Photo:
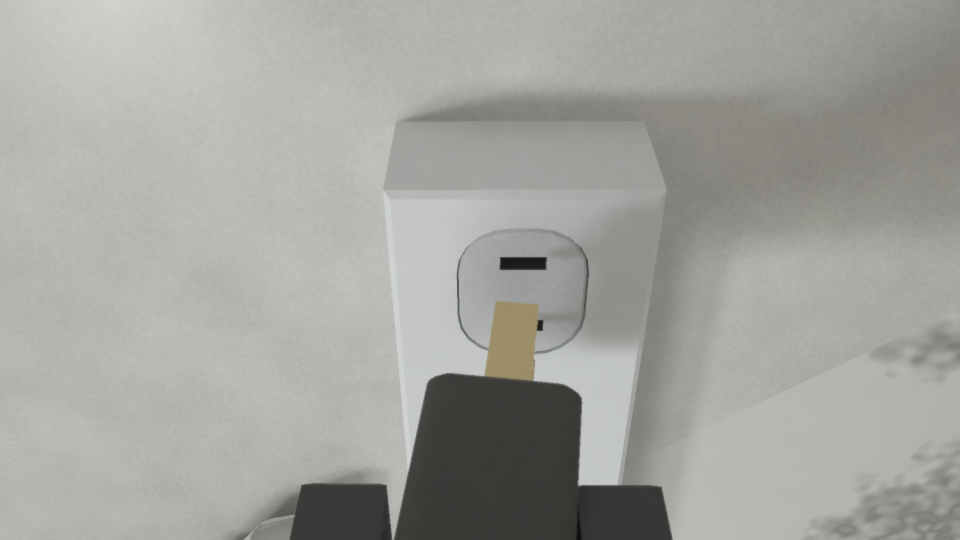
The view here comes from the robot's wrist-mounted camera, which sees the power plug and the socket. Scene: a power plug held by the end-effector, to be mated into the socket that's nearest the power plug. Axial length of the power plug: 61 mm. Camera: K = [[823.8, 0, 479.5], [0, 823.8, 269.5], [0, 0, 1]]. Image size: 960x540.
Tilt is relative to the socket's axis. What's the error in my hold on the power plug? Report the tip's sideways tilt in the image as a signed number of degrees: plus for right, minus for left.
7°
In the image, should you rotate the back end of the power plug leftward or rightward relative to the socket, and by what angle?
Rightward, 7°
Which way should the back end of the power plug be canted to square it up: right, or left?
It should be canted right.
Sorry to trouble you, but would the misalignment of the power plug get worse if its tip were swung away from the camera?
No
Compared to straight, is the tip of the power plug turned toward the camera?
Yes
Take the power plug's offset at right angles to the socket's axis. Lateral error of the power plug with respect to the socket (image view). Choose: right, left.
Left
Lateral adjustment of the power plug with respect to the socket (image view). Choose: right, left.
Right
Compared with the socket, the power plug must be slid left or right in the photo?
Right
